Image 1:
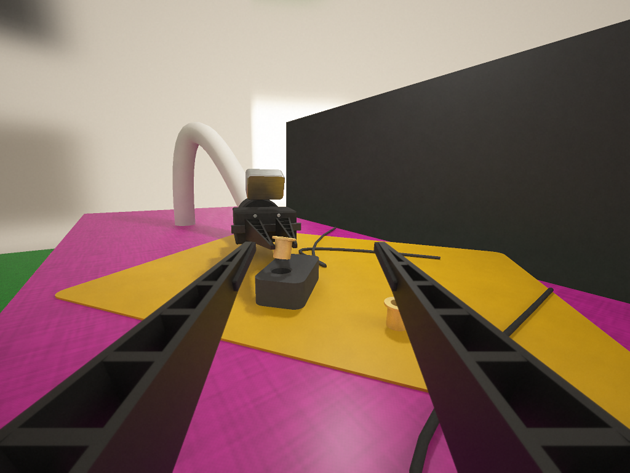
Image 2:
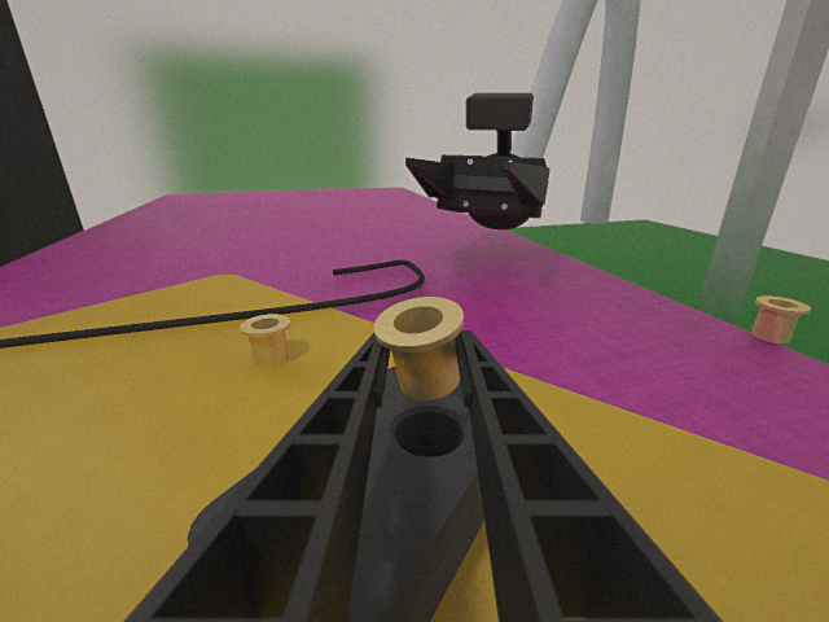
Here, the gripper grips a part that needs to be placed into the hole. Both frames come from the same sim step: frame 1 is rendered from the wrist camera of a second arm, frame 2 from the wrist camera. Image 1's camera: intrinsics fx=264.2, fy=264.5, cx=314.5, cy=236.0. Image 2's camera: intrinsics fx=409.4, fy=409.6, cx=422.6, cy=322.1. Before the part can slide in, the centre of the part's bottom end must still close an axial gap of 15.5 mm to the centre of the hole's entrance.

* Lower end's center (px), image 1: (281, 257)
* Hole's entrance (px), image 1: (281, 269)
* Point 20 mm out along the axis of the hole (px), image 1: (281, 252)
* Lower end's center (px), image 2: (429, 379)
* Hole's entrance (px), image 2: (429, 428)
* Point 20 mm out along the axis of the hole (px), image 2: (429, 374)
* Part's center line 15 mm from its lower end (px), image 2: (422, 340)
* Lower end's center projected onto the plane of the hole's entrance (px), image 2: (429, 419)
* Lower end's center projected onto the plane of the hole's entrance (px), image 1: (281, 271)

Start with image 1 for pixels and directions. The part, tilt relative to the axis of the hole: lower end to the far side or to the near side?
Near side

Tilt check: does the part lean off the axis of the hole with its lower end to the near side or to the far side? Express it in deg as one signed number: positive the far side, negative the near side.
-10

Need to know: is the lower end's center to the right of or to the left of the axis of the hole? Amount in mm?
0.8 mm right

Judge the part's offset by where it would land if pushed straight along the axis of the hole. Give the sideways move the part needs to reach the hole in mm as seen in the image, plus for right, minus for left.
-0.8 mm

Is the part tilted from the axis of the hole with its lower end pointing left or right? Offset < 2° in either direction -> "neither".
Left

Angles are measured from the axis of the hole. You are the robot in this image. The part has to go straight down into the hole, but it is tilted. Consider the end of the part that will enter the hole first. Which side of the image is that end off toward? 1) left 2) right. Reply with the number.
1

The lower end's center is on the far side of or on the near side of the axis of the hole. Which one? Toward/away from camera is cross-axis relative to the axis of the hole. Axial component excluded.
Near side

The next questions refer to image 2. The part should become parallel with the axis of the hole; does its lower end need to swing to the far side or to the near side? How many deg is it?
8° to the near side
